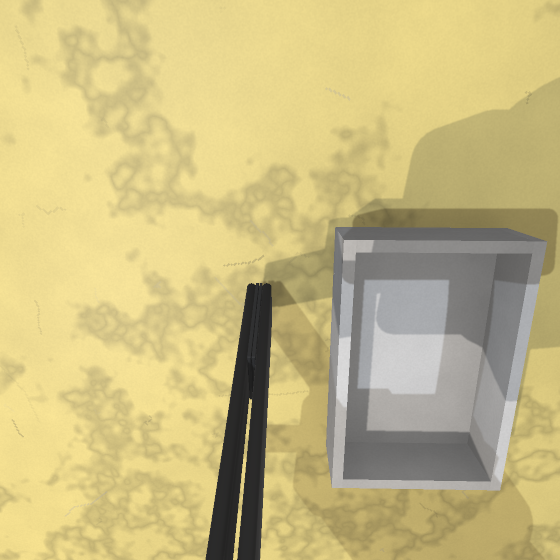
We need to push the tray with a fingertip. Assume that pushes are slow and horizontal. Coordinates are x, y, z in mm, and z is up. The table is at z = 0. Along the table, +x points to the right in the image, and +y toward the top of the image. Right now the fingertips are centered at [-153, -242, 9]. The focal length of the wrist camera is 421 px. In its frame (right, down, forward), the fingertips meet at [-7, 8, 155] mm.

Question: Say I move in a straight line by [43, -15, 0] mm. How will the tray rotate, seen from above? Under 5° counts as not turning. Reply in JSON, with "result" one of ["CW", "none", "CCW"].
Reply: {"result": "none"}

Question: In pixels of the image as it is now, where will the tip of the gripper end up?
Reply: [373, 340]

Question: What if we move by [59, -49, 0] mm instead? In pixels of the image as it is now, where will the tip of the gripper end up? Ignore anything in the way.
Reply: [408, 418]

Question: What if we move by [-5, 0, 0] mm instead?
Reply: [245, 301]
